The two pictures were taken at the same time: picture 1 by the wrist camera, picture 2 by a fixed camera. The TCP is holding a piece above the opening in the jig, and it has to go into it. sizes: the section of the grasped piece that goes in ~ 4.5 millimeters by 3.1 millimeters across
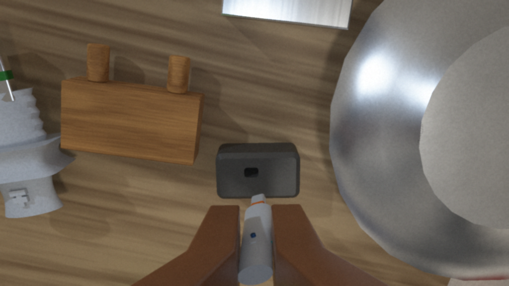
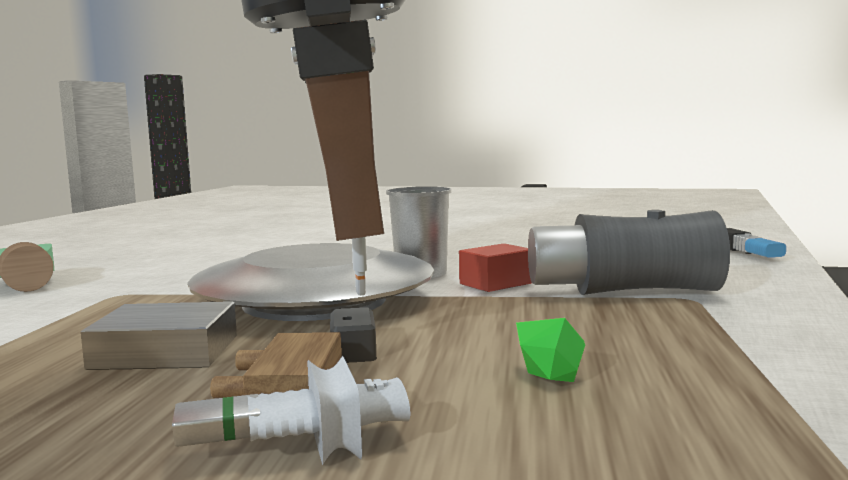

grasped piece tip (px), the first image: (258, 197)
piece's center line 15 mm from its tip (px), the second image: (359, 258)
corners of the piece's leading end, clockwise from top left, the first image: (253, 196), (262, 193), (264, 199), (255, 202)
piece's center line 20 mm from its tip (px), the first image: (257, 225)
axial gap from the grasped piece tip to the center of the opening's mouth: 9.0 mm
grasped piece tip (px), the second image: (360, 294)

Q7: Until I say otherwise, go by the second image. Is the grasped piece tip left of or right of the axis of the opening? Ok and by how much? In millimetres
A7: 5.9 mm right

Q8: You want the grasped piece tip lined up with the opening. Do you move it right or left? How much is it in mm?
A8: 5.9 mm left
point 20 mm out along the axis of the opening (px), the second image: (345, 269)
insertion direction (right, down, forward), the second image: [0.03, 0.99, 0.17]
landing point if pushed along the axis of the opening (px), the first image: (258, 187)
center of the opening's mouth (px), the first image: (251, 172)

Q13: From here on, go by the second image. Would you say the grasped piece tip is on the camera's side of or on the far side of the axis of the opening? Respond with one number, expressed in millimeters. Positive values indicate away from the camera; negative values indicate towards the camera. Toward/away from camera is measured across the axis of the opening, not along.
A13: 2.6

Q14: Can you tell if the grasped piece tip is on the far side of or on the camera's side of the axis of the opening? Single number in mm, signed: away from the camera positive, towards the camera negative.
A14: 2.6

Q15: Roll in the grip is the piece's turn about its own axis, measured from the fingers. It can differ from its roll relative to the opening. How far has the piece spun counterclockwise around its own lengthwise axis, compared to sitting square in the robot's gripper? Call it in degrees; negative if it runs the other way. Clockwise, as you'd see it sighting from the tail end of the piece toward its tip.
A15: 17

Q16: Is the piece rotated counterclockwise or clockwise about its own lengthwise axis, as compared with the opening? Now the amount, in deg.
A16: 17° counterclockwise
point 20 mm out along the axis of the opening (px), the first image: (251, 194)
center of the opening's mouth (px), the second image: (347, 318)
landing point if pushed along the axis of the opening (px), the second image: (361, 315)

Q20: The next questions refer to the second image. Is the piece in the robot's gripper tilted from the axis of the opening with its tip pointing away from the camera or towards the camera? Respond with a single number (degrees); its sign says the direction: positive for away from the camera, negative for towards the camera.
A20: 2
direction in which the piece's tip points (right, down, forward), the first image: [0.03, -0.27, 0.96]

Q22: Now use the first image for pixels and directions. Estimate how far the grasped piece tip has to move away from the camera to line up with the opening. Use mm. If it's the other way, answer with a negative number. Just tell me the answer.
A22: -5.9

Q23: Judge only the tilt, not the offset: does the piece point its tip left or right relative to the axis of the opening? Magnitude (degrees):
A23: 2° right

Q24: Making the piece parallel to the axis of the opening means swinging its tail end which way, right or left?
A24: right
